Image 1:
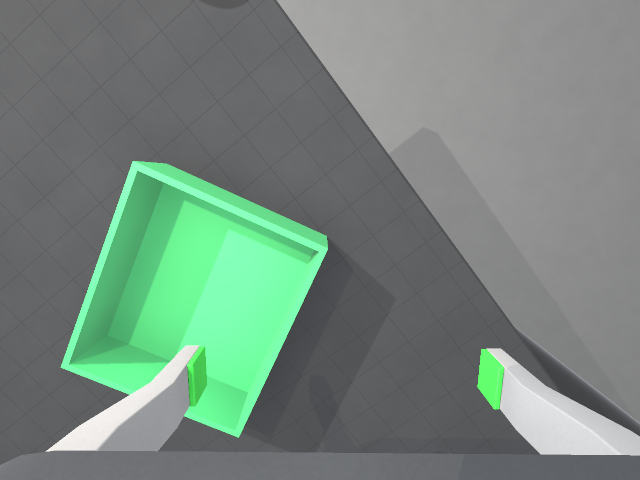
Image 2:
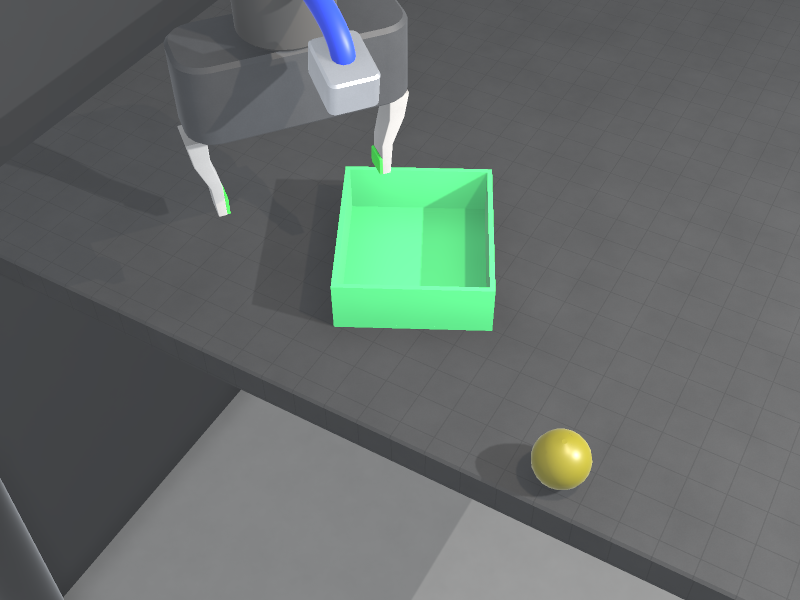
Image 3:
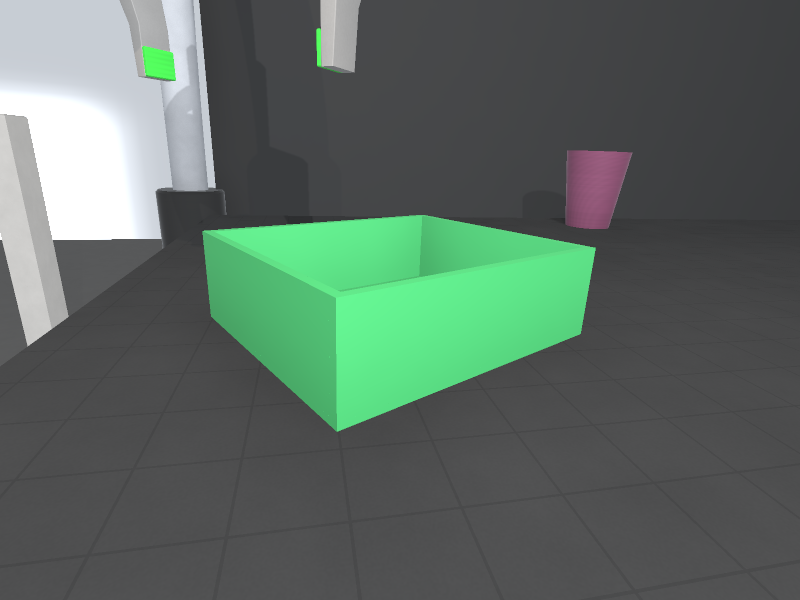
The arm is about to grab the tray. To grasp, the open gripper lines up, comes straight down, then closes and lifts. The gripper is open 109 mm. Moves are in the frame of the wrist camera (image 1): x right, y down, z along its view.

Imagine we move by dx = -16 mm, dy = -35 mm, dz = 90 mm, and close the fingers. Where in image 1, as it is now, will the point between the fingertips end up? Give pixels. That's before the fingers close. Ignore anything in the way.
[310, 264]

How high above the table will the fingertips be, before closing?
20 mm

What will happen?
It's held firmly, and lifts cleanly.
